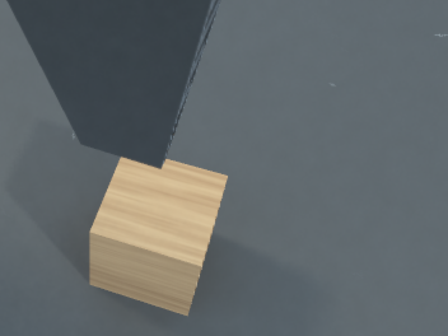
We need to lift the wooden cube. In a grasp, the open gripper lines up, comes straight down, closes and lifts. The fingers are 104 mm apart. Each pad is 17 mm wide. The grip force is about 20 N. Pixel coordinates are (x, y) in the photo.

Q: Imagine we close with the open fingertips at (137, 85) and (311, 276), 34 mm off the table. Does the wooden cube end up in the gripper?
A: No
